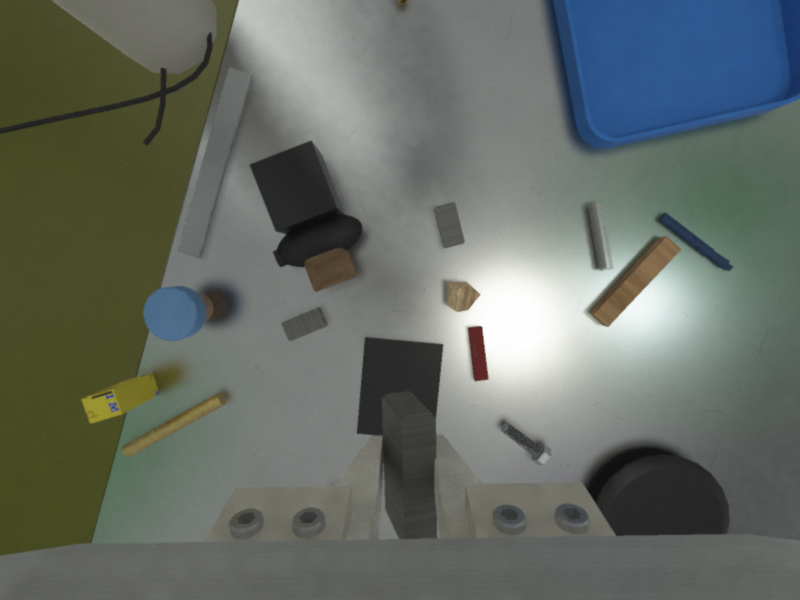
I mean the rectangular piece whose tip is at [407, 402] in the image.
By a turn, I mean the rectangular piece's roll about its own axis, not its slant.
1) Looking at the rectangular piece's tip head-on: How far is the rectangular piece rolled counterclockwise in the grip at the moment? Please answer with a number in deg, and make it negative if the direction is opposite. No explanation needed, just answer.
18

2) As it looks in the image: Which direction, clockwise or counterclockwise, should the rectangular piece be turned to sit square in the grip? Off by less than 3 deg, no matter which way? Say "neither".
clockwise

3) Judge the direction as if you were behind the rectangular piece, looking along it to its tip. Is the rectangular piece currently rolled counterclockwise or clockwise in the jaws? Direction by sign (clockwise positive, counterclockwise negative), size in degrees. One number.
18

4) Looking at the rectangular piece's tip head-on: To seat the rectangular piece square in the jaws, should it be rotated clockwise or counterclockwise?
clockwise
